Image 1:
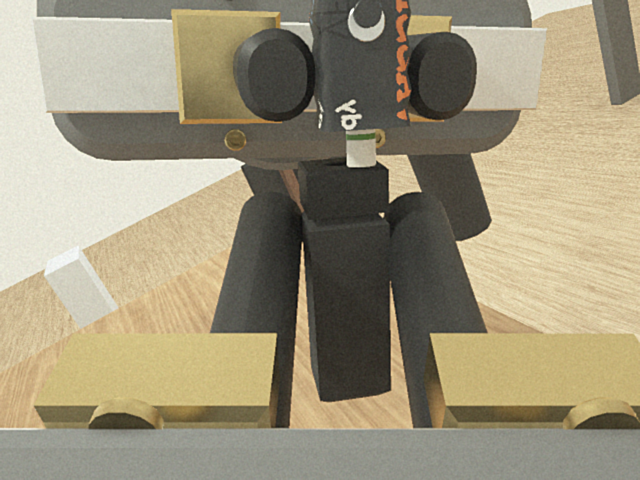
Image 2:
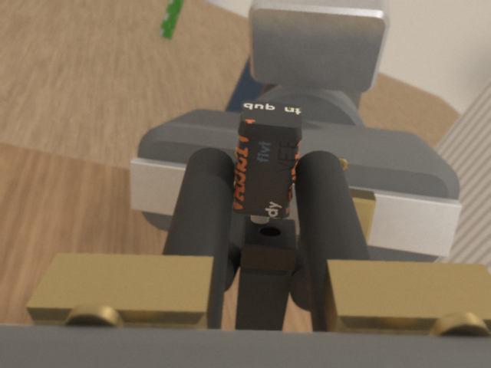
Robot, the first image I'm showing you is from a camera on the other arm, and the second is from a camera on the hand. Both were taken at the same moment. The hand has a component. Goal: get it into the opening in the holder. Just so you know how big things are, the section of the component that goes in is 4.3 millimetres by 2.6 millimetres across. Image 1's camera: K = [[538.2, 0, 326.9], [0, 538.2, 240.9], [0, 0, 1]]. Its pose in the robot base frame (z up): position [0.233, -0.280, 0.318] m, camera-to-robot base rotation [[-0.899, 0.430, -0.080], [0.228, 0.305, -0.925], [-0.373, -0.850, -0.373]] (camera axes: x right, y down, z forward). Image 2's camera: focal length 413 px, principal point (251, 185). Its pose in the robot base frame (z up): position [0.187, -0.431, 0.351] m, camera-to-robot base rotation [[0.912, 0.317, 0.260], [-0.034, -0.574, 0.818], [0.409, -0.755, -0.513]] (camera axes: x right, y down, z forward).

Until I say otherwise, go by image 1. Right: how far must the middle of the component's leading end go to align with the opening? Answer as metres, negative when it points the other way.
-0.0031
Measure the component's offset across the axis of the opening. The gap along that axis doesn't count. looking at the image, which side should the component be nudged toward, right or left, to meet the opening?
left
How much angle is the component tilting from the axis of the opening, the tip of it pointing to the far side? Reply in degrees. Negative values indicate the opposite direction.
0
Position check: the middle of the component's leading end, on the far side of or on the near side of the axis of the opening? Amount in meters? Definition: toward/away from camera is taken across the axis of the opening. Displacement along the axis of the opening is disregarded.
Near side, 0.0029 m
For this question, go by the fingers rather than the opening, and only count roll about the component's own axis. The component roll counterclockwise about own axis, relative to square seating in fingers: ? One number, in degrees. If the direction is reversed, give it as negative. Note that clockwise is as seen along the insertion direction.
-3
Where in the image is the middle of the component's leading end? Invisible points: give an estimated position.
(361, 165)
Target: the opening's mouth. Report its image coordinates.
(340, 163)
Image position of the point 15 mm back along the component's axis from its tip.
(358, 58)
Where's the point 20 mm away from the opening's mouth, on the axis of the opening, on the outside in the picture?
(335, 23)
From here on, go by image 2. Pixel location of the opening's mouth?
(270, 231)
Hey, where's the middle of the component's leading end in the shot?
(259, 220)
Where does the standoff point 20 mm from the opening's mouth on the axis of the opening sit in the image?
(280, 156)
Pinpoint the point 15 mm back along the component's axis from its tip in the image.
(265, 166)
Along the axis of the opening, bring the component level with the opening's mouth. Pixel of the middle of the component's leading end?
(259, 220)
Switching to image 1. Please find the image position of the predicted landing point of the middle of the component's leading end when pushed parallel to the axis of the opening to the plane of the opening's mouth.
(361, 166)
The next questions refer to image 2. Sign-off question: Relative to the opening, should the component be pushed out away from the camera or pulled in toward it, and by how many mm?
In toward the camera, 3.2 mm
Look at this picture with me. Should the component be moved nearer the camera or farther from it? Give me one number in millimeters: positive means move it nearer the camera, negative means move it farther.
+3.2 mm
